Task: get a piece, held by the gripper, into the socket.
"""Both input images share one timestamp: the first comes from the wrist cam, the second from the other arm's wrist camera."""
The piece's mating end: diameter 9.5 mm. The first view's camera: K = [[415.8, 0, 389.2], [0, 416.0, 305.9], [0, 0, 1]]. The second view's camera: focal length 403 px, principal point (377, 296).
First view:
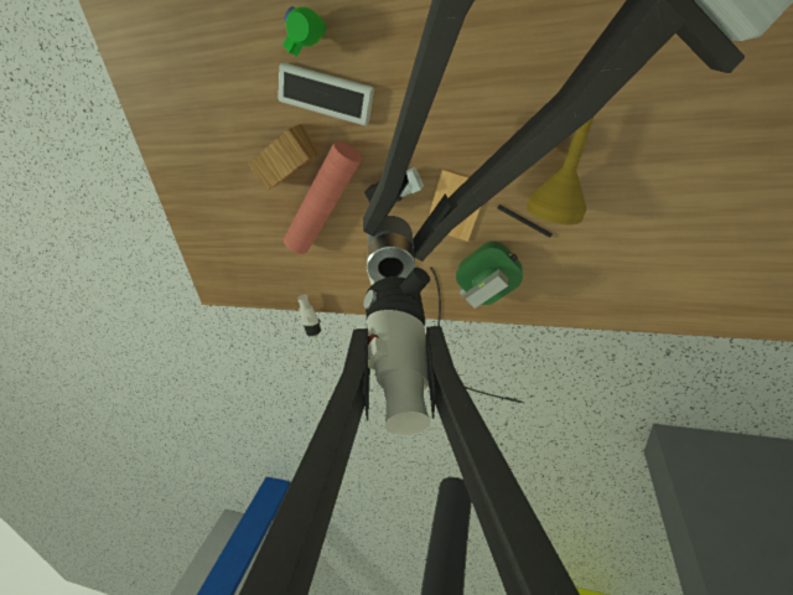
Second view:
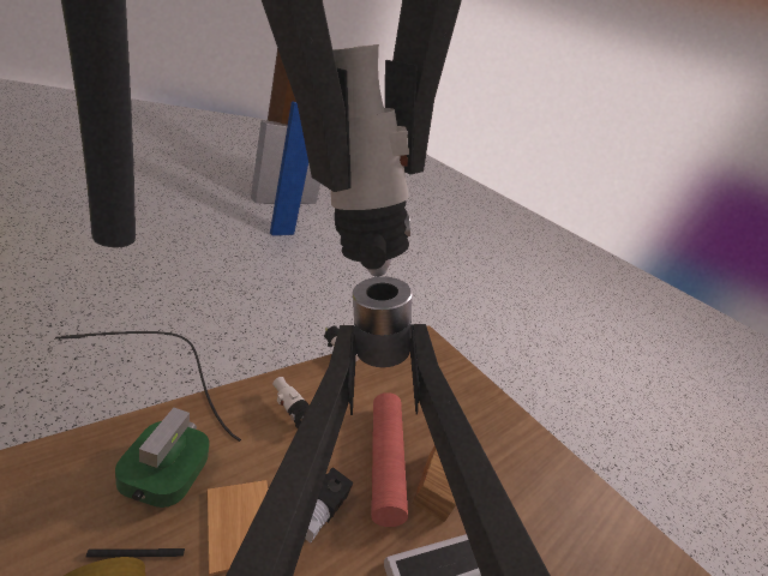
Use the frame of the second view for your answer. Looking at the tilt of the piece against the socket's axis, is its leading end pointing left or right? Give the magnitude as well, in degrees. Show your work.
Leading end at (378, 272)
50 mm back along its center line: (357, 96)
If it were straight, that would be at (374, 95)
The difference has a component of 17.1 px left
At about 4.06 px/mm, that's 17.1 / 4.06 = 4.2 mm
Its back end leans asin(4.2 / 50) = 5° that way, so its leading end points right
Answer: Right, 5°
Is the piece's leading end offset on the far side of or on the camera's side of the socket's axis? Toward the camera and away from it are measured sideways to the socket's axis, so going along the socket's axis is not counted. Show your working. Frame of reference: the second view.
The second view: leading end at (378, 272), socket at (382, 291)
The first view: leading end at (391, 281), socket at (390, 268)
Let g be the gap along the axis, d the offset away from the second view's camera, and s the offset to the right in the second view
s ≈ -1.1 mm
In the second view it looks 5.9 mm out along the axis: 0.84 g + 0.54 d = 5.9
In the first view it looks 0.0 mm across the axis (right is positive): -0.54 d - 0.84 s = 0.0
Solving: g = 5.9 mm, d = 1.7 mm
Answer: Far side
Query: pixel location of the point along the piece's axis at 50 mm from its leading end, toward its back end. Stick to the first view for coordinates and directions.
(404, 392)
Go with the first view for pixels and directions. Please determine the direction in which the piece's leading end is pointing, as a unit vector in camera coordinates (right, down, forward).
[-0.07, -0.70, 0.71]
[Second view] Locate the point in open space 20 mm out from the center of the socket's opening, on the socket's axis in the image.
(381, 233)
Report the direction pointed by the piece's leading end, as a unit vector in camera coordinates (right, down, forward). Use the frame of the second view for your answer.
[0.10, 0.84, 0.54]
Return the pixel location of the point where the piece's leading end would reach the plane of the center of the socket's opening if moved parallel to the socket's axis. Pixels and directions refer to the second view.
(378, 288)
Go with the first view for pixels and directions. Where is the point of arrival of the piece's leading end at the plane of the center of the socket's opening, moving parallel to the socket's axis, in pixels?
(391, 272)
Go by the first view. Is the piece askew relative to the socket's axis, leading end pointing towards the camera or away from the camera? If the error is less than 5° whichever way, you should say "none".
none
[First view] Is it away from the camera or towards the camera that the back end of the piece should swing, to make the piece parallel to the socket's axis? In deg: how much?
Towards, 3°
